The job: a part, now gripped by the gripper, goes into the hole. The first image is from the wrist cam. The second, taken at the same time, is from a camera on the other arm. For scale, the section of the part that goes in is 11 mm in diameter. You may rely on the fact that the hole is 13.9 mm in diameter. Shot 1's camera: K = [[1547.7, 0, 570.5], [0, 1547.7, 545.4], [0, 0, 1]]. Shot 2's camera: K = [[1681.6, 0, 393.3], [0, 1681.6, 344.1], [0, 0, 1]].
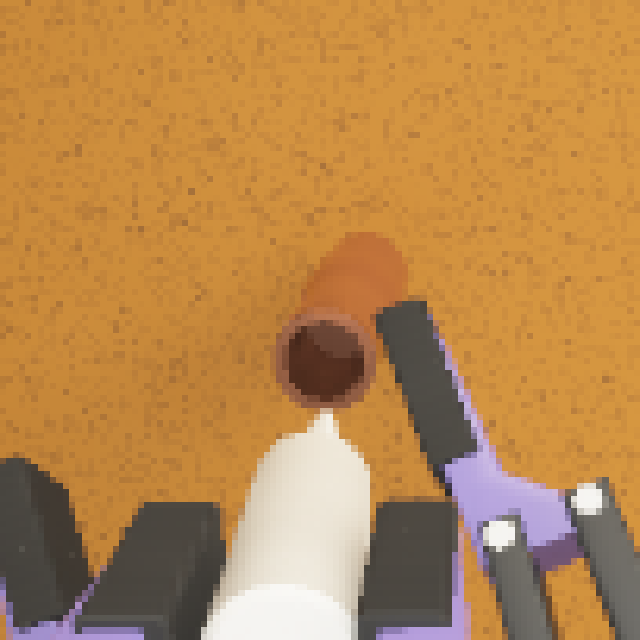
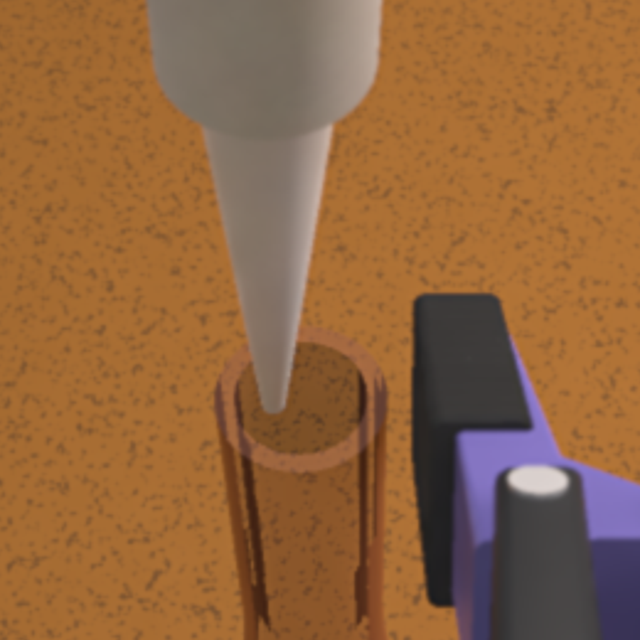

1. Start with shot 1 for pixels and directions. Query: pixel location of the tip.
[325, 417]

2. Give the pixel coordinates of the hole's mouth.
[324, 361]

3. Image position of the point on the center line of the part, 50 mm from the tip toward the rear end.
[312, 490]

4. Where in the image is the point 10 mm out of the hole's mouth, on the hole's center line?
[320, 370]

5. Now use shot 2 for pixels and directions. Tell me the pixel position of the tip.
[273, 403]

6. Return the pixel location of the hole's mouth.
[300, 397]

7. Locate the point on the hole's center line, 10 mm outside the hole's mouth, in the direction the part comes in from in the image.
[297, 342]

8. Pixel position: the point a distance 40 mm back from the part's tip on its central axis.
[267, 133]

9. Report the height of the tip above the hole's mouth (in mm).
10.7 mm

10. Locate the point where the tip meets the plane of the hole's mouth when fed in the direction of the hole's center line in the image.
[278, 460]

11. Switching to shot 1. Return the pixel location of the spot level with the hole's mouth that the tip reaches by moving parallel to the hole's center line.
[329, 405]

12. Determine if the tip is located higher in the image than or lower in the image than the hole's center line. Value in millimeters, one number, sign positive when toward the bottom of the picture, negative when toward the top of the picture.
7.9

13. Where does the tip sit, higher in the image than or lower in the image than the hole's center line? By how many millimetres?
Lower, 7.9 mm

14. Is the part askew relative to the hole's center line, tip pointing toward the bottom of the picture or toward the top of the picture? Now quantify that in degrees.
Up, 1°

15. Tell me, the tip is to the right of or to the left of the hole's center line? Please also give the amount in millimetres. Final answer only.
Right, 0.6 mm

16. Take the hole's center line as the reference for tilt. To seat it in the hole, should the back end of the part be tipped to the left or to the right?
left

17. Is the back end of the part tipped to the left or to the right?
right

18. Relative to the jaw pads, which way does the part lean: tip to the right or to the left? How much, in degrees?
Left, 4°

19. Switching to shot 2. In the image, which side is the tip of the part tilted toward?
Left

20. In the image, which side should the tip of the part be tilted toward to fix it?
Right

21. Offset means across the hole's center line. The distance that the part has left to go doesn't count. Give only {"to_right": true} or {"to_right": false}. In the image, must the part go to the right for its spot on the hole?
{"to_right": true}
